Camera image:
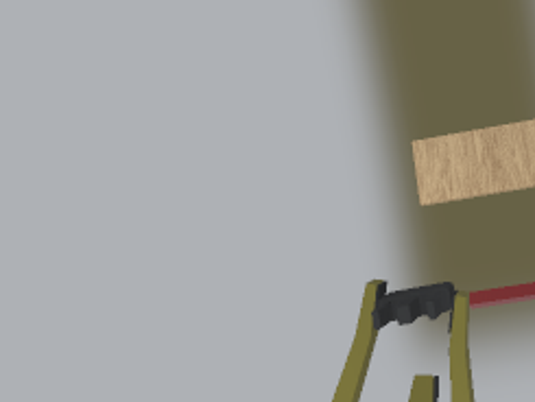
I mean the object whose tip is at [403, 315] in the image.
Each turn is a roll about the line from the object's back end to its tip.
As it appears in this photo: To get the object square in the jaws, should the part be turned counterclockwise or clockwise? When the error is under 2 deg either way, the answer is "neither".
clockwise
